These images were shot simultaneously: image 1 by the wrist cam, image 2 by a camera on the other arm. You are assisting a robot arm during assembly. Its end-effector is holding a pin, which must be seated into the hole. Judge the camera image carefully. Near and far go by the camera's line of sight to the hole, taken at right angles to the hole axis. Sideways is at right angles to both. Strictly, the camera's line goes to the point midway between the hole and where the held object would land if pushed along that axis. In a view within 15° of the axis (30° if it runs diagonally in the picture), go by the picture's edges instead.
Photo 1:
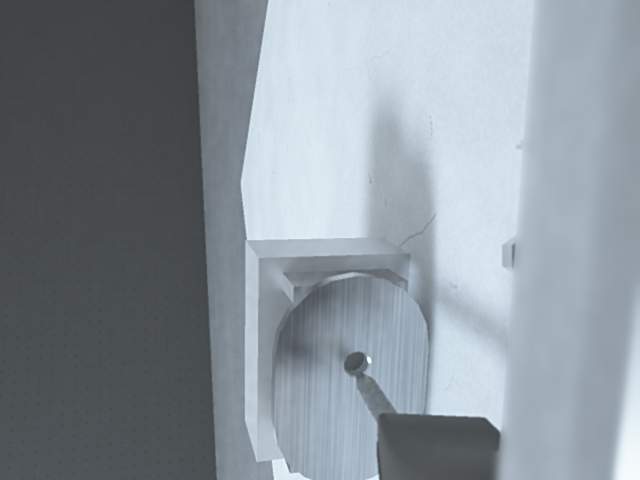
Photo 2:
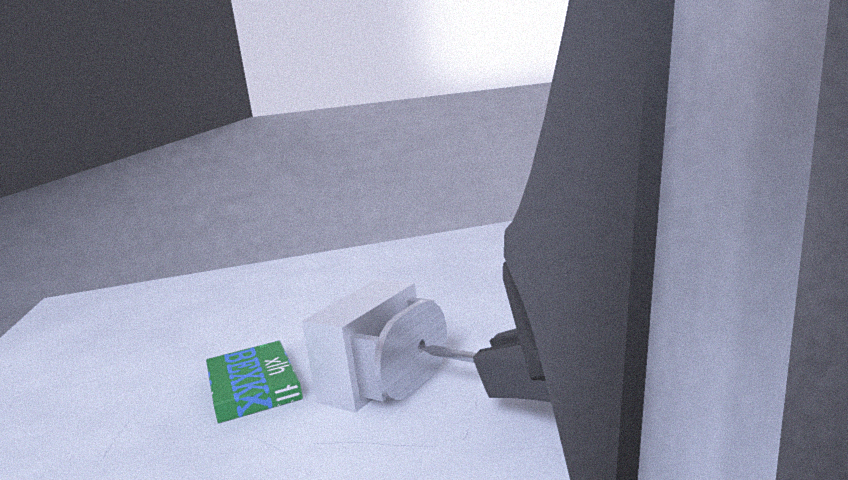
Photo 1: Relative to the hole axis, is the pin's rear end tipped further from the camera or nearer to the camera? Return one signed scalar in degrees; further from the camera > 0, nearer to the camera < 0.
+1
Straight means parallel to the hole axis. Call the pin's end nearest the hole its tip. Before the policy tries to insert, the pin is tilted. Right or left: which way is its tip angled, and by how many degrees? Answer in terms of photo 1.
Right, 3 degrees
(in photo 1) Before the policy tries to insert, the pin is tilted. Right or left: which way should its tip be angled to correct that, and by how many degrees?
Left, 3 degrees
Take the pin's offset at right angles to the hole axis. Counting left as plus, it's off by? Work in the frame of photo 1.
0.8 mm
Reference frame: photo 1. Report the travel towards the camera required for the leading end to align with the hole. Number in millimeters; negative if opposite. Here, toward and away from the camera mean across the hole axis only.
+0.9
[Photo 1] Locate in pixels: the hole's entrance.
(357, 364)
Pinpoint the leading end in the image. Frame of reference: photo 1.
(357, 371)
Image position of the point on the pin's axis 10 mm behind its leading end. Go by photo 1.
(376, 401)
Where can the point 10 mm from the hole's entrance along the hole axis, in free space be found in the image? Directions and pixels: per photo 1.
(378, 390)
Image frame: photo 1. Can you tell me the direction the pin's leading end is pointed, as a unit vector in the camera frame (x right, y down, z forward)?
[-0.24, -0.24, 0.94]
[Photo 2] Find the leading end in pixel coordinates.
(420, 347)
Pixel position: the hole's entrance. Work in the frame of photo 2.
(422, 346)
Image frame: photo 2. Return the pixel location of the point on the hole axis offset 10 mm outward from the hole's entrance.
(447, 350)
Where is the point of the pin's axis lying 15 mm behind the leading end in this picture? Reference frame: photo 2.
(458, 354)
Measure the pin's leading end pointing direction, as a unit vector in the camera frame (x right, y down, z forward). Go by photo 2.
[-0.80, -0.04, 0.59]
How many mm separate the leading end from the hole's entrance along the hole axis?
0.2 mm
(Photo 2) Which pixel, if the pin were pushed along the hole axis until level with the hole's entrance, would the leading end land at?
(420, 347)
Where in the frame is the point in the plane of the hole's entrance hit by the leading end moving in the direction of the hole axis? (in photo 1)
(356, 371)
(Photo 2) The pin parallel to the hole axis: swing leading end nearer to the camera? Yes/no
Yes
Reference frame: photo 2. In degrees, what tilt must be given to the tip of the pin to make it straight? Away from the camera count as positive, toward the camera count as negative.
-3°
